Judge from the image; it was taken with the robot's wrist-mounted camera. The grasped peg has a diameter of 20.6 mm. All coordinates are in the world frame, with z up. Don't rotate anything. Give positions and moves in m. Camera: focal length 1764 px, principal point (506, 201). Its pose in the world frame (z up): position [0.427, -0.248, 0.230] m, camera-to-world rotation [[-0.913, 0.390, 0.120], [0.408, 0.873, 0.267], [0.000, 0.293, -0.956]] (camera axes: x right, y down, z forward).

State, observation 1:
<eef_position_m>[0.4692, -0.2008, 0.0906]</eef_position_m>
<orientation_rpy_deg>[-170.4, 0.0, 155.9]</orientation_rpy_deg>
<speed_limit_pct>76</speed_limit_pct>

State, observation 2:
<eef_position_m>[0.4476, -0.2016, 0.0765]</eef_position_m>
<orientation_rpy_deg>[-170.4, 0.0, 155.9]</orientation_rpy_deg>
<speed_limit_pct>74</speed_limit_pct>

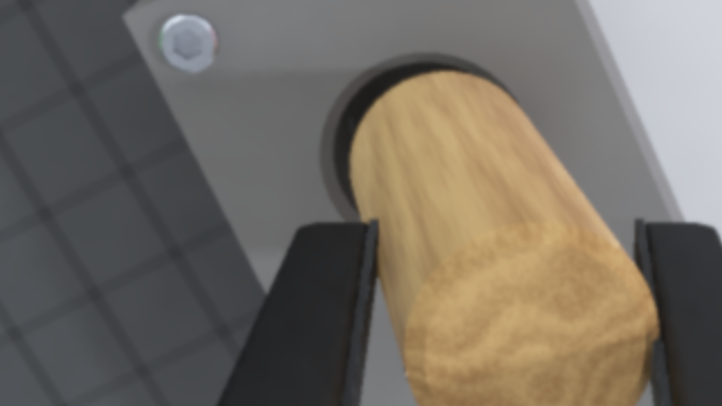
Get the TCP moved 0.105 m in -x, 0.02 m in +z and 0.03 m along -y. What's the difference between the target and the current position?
[-0.1050, -0.0300, 0.0200]
